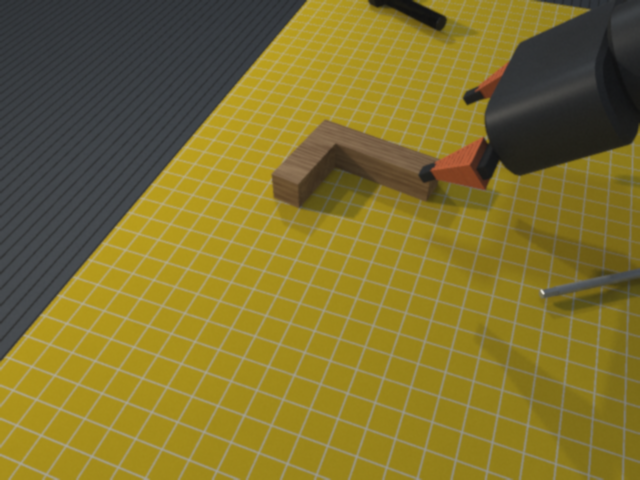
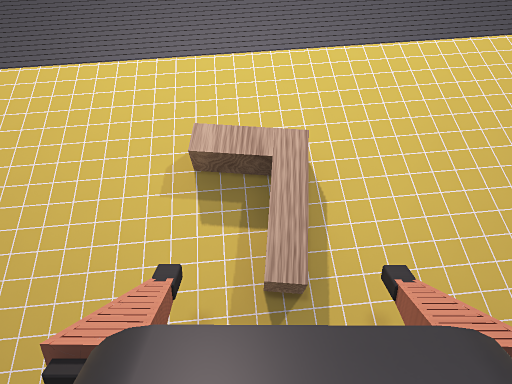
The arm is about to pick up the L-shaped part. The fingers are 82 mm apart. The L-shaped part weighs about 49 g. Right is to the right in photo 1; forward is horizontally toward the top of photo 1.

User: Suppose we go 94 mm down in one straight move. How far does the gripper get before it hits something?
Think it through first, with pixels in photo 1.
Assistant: Path of the gripper's tip: (446, 133) to (428, 230)
Height above the table: 59 mm to -35 mm
After 57 mm, a finger hits the table at (414, 243).
Answer: About 57 mm
